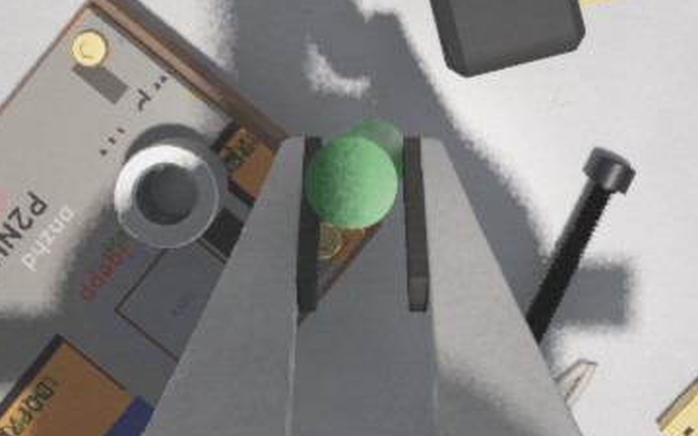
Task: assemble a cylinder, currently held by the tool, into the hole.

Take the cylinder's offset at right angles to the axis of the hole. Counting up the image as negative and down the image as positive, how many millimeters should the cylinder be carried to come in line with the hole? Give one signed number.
+10 mm

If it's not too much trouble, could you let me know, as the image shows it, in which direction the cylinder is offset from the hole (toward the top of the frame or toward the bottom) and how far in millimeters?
Toward the top of the frame, 10 mm

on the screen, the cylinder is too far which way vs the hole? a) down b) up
b

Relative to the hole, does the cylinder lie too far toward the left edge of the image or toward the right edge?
It lies too far toward the right edge.

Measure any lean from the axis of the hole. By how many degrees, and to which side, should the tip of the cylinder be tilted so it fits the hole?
4° to the left

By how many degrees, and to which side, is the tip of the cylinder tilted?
4° to the right
